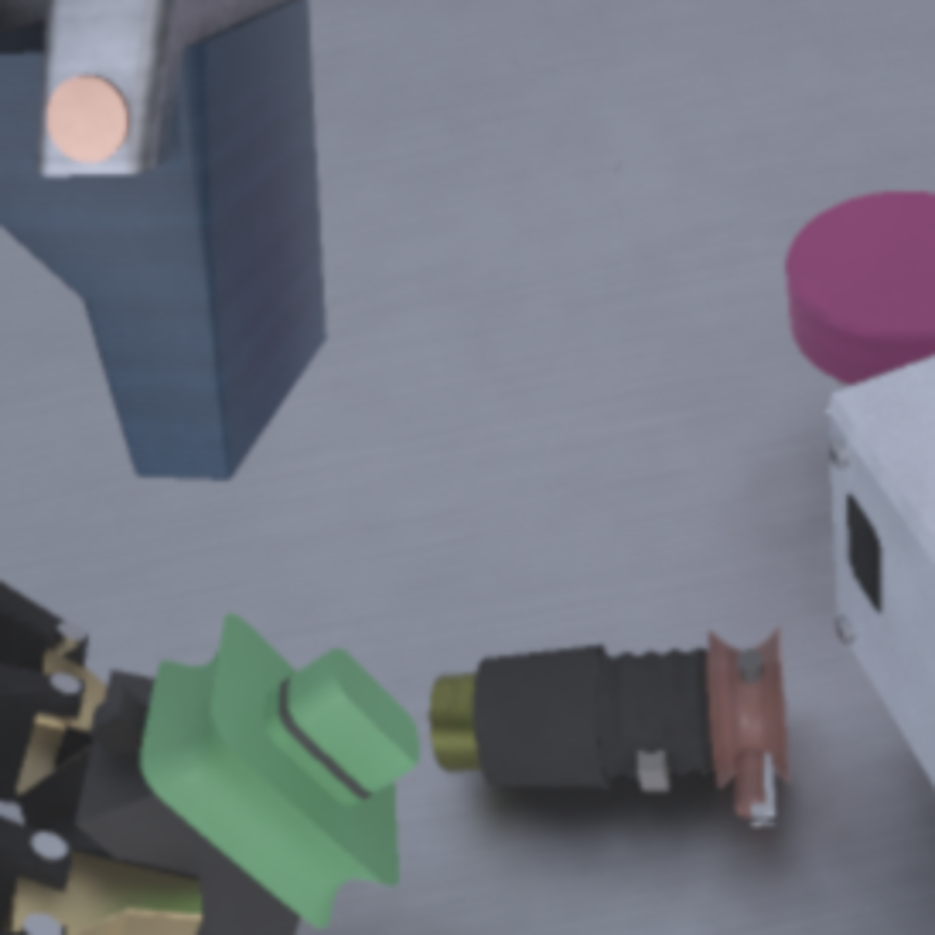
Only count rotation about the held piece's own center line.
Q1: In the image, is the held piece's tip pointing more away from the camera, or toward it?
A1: Toward
